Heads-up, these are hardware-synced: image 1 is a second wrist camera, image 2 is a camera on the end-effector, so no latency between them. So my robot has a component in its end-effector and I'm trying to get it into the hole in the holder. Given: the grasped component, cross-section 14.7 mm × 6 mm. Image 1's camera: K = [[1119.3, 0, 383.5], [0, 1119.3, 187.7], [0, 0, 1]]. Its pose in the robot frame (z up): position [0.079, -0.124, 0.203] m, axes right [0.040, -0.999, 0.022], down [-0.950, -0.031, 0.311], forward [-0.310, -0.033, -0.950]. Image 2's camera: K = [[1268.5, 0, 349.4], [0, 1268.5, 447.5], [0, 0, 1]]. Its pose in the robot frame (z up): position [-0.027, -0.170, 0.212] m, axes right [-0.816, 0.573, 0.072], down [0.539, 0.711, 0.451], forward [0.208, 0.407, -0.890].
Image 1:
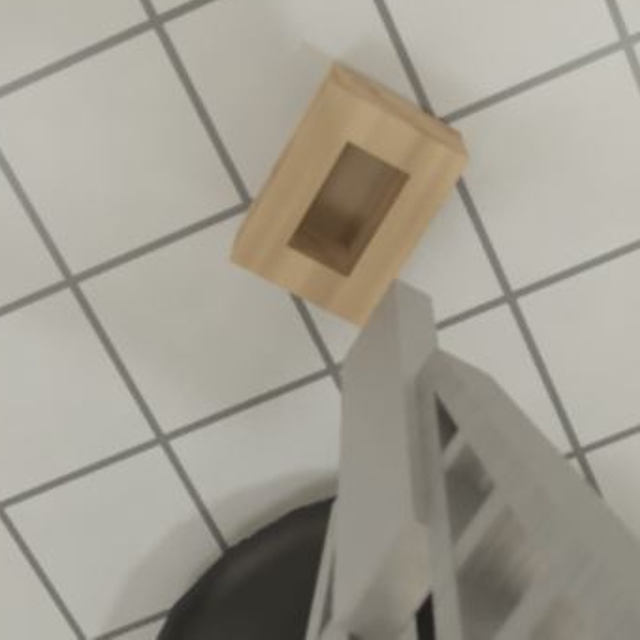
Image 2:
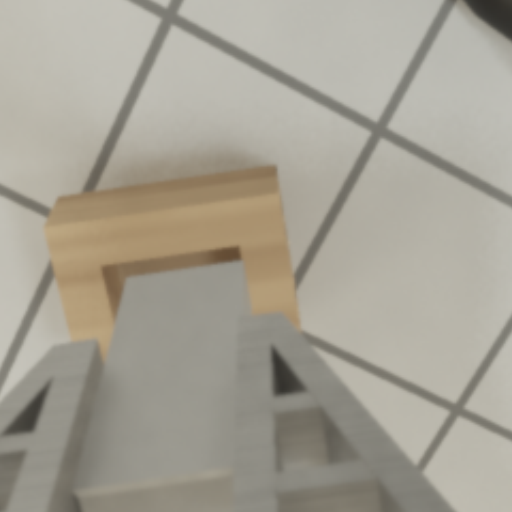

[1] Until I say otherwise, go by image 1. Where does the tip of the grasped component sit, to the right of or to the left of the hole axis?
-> Right

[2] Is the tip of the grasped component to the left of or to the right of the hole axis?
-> Right

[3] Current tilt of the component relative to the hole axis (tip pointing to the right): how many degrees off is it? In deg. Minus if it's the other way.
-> 0

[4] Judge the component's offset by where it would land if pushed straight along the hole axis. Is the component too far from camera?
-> Yes

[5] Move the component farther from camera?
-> No

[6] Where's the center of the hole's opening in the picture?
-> (347, 210)

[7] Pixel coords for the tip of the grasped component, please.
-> (386, 327)

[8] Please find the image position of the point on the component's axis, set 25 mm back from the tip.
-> (391, 416)

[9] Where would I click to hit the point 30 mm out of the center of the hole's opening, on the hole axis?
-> (345, 284)

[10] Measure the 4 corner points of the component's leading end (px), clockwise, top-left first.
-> (395, 280), (426, 296), (377, 372), (347, 357)

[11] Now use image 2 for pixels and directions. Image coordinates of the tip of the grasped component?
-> (189, 289)

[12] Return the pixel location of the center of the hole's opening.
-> (177, 292)

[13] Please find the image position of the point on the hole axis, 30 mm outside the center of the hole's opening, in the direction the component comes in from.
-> (165, 374)

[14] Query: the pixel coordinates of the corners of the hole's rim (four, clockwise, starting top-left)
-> (100, 265), (239, 245), (252, 319), (117, 339)

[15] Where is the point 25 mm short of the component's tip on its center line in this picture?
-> (180, 367)

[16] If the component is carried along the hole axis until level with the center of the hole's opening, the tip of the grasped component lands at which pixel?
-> (196, 229)

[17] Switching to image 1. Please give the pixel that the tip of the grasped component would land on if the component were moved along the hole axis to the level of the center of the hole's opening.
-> (382, 259)

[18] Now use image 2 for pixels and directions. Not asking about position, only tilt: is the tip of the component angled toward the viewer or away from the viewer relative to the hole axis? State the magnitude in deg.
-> 0°
